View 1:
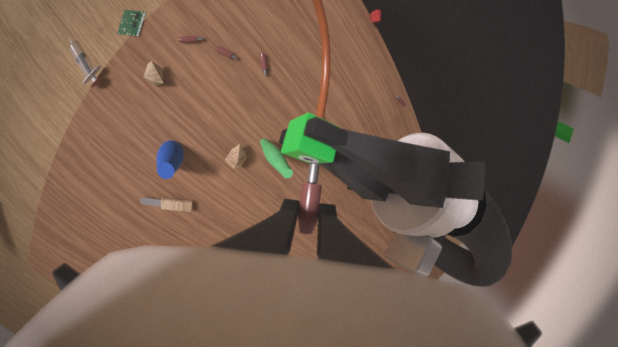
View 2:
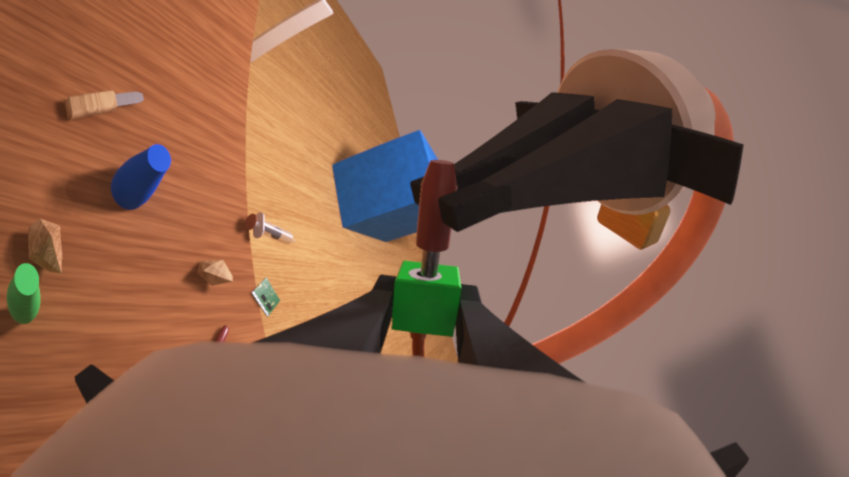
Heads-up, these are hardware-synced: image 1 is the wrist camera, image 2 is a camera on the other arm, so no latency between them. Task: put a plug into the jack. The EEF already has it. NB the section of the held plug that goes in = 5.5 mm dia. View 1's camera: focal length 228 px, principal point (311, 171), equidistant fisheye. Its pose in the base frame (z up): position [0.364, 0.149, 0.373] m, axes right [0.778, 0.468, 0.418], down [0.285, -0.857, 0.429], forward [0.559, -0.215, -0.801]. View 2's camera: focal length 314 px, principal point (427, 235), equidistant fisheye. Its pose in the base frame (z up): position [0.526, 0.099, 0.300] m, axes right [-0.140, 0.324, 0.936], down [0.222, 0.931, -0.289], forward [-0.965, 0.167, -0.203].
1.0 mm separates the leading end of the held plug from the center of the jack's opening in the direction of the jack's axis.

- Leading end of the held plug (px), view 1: (314, 163)
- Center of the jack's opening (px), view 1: (308, 159)
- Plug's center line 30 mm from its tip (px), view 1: (307, 220)
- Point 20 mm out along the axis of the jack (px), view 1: (299, 196)
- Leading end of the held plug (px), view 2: (428, 275)
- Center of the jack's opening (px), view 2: (425, 274)
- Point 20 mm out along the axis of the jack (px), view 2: (431, 215)
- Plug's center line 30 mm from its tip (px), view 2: (439, 184)
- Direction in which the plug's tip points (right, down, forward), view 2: [-0.10, 0.92, 0.37]
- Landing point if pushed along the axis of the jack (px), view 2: (428, 278)
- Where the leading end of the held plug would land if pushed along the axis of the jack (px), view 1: (315, 161)
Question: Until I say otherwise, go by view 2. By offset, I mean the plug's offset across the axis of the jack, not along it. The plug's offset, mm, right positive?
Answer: 1.2 mm
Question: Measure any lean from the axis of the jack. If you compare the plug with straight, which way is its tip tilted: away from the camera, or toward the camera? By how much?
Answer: Away from the camera, 8 degrees
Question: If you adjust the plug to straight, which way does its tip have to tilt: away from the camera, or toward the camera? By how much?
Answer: Toward the camera, 8 degrees
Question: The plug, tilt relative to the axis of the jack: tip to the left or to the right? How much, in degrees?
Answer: 0 deg
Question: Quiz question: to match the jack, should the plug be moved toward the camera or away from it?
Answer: Away from it
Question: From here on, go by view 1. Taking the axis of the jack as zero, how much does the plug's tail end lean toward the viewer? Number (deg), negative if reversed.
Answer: -4
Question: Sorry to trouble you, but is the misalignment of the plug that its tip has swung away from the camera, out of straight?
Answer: No
